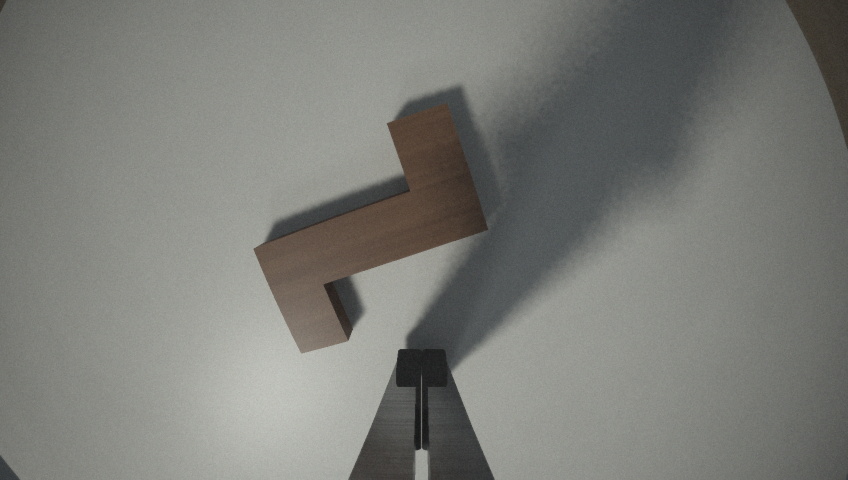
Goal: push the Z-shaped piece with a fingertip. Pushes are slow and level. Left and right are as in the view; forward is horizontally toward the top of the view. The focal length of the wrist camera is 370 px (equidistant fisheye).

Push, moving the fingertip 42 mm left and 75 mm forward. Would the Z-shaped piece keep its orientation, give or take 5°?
No.

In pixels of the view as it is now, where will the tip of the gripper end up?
[301, 176]
